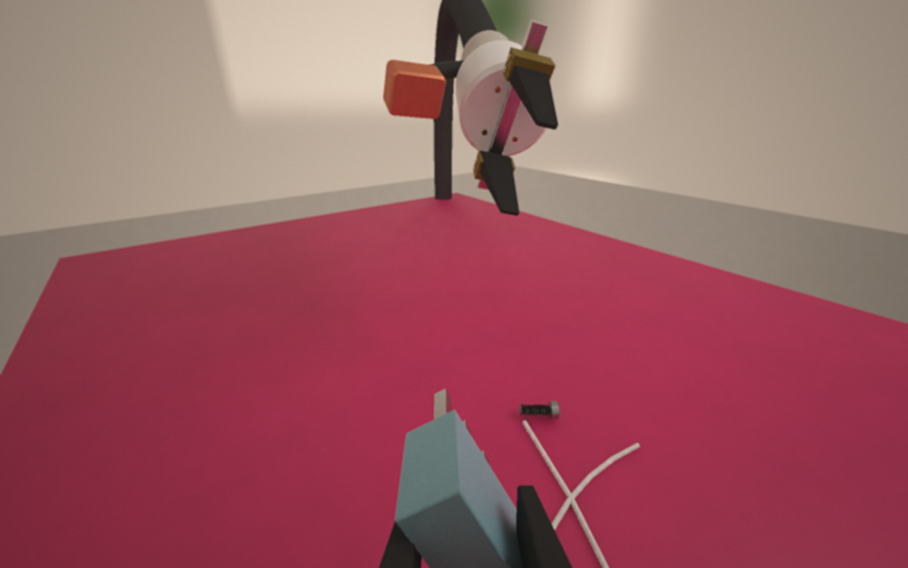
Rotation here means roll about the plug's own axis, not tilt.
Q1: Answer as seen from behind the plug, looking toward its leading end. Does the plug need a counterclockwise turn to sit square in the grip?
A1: No
